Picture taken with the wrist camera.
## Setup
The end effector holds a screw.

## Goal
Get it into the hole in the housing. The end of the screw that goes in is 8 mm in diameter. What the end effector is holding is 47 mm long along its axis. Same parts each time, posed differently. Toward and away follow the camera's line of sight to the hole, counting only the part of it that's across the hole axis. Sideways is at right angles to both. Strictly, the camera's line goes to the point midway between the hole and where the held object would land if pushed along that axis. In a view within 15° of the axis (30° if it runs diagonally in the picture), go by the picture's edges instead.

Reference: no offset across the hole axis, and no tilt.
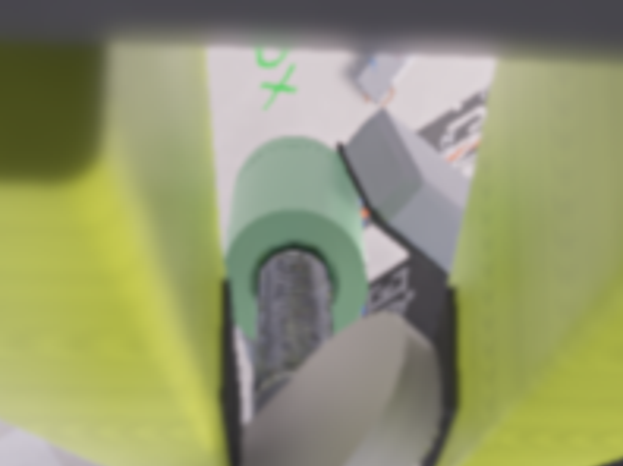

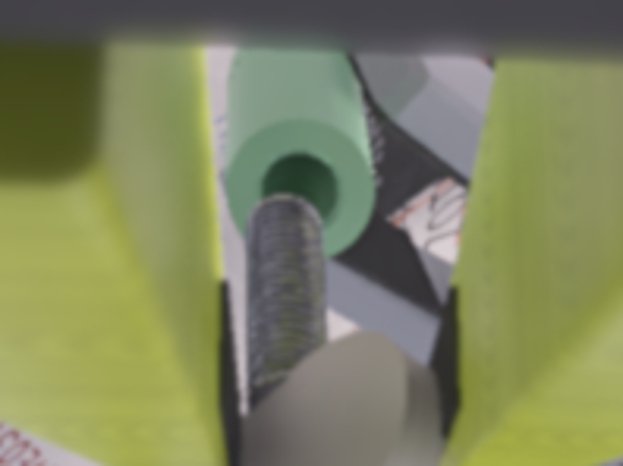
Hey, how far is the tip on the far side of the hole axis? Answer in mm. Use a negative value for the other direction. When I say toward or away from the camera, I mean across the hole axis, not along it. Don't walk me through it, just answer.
0

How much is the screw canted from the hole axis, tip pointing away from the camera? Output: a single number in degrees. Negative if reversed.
-2

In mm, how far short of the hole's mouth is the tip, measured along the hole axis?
7 mm

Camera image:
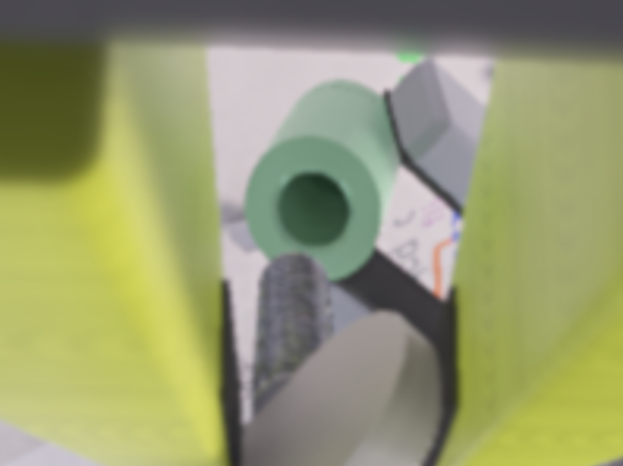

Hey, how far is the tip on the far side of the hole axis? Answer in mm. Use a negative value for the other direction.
4

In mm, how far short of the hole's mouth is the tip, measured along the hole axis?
11 mm

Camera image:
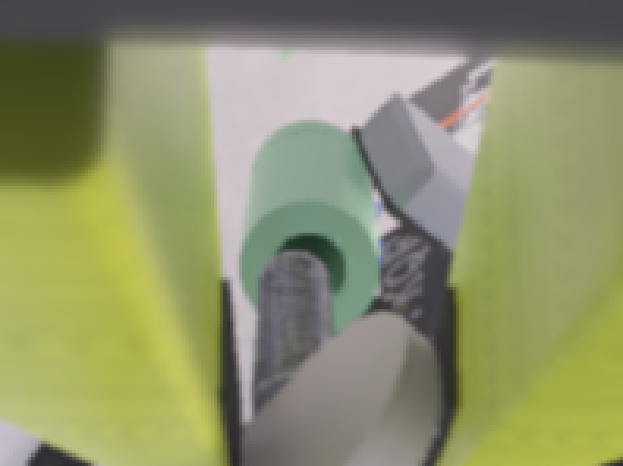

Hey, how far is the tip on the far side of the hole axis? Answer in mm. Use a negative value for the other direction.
-1

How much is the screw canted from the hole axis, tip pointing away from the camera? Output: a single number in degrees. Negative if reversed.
3

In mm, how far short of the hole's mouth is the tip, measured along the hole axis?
6 mm
